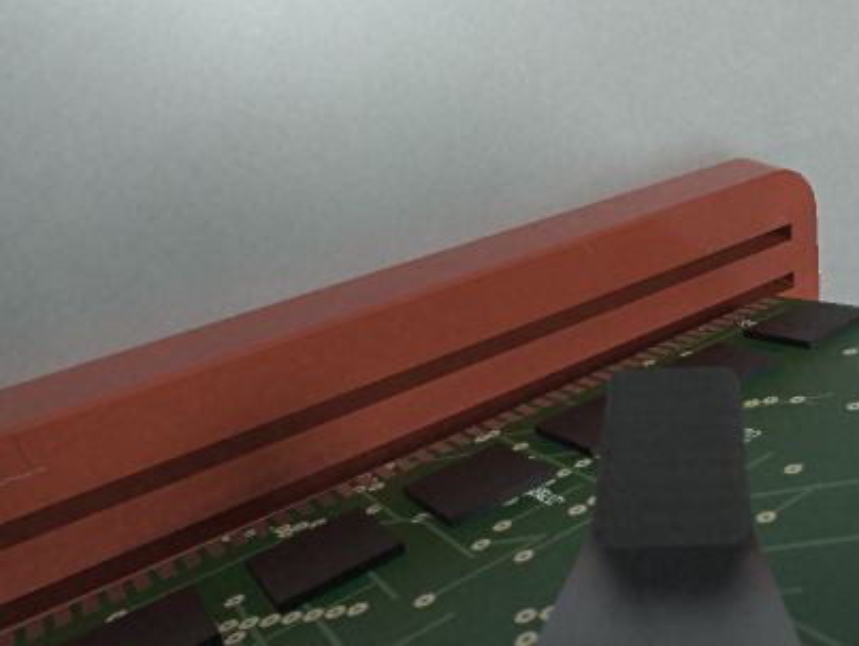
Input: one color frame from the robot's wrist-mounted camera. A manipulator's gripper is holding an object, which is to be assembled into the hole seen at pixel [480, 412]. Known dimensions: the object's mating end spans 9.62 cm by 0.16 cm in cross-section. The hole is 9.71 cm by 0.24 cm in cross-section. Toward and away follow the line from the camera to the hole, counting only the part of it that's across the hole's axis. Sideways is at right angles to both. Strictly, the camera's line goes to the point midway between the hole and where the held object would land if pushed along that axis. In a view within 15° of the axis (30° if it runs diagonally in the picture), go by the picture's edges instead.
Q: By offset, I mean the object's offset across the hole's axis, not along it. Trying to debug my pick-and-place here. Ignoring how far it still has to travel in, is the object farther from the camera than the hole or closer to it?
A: Closer
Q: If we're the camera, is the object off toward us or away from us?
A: toward us
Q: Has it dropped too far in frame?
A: Yes
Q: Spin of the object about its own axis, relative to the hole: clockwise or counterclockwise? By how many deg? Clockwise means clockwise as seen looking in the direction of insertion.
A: counterclockwise, 0.4 degrees
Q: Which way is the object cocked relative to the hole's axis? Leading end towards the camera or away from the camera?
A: away
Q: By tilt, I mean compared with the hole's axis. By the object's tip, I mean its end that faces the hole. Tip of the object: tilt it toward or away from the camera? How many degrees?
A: Toward, 11.1°
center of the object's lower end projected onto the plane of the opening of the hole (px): (420,437)
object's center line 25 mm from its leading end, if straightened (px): (557,574)
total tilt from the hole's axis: 13.0 degrees
